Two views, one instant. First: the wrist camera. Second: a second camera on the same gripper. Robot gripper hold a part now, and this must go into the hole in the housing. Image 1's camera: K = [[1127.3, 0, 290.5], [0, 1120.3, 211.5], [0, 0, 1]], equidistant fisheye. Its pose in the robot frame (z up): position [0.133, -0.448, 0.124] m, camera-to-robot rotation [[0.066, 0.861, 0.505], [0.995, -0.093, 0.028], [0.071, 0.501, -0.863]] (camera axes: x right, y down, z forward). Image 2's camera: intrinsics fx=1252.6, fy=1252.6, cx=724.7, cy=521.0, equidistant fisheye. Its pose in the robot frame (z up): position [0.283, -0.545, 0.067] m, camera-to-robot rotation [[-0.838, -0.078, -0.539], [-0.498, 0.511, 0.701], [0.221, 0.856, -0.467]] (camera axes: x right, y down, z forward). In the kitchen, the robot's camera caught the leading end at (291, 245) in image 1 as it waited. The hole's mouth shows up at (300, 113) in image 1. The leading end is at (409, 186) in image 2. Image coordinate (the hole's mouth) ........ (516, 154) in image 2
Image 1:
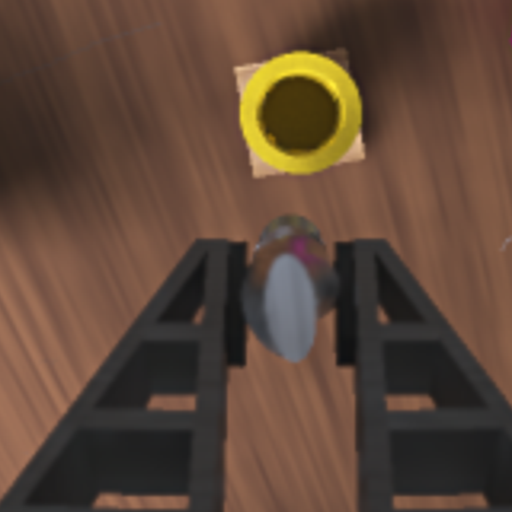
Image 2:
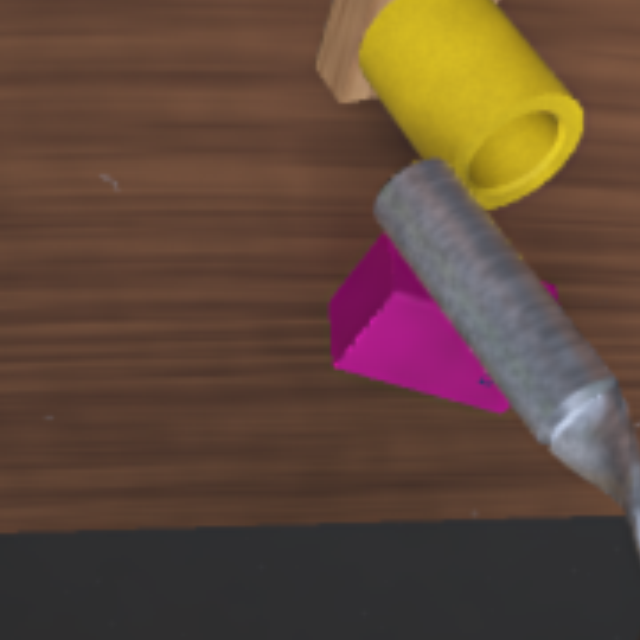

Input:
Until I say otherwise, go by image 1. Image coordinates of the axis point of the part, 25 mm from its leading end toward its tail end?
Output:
(290, 257)
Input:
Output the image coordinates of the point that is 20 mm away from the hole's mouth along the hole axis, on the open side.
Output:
(301, 112)
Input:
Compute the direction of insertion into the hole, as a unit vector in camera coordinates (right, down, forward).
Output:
[0.00, -0.09, 1.00]
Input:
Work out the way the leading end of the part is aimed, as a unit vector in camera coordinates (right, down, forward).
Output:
[0.00, -0.05, 1.00]
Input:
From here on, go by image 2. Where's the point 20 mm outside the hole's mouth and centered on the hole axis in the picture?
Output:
(593, 254)
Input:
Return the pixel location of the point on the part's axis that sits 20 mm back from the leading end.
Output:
(495, 301)
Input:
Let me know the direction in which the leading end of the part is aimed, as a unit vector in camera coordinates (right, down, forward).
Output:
[-0.60, -0.78, 0.19]
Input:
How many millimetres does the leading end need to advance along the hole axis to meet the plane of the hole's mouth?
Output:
6 mm
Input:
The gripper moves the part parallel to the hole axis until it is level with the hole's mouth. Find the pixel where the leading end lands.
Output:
(385, 152)
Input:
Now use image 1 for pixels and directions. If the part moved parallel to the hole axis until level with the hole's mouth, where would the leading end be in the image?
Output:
(291, 241)
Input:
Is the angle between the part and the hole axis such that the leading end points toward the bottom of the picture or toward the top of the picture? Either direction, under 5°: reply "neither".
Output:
neither
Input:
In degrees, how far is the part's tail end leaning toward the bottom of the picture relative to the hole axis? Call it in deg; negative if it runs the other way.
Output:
-2
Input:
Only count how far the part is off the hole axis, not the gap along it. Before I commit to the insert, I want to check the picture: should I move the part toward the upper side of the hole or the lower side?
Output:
Move it toward the upper side in the picture.
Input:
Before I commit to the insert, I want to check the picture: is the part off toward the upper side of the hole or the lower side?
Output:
It's off toward the lower side in the picture.
